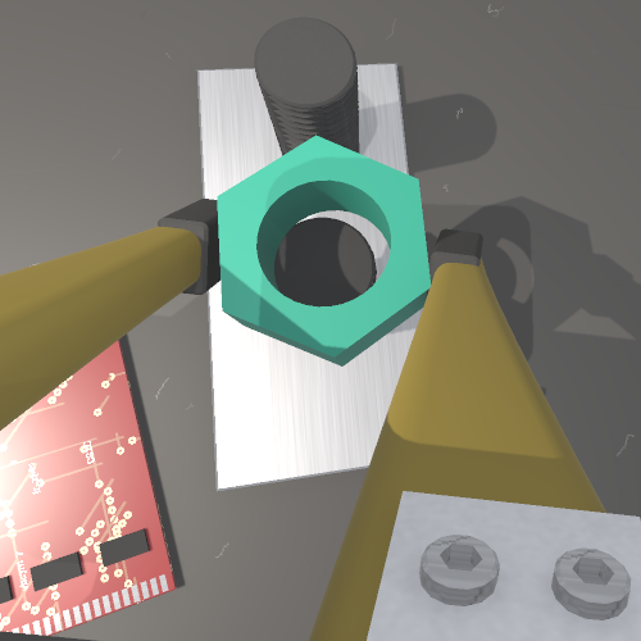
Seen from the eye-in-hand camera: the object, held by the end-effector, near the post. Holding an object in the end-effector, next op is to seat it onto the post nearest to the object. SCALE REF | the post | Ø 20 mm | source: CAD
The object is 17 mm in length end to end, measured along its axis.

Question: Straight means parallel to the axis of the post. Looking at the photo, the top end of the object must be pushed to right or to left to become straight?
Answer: right
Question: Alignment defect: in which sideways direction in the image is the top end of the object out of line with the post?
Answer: Left
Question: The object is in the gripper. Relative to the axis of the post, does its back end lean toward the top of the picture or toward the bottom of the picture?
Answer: Up
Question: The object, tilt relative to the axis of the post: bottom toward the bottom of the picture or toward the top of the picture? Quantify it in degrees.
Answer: 2° down
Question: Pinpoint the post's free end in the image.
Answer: (321, 267)
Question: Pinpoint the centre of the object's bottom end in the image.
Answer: (333, 265)
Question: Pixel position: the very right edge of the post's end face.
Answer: (372, 269)
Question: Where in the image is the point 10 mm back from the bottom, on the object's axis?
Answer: (328, 252)
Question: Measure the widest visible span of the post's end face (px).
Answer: 102
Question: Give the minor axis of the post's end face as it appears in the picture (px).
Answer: 96
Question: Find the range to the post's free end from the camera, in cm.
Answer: 13.9 cm
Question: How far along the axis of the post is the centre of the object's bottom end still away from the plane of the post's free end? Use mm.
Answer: Unclear when looking along the axis: roughly 0 to 14 mm. A look from the side would settle it.
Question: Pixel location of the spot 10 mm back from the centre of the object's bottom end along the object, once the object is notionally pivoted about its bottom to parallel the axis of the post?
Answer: (331, 254)
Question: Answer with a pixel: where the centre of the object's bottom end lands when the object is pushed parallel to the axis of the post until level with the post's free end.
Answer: (334, 266)
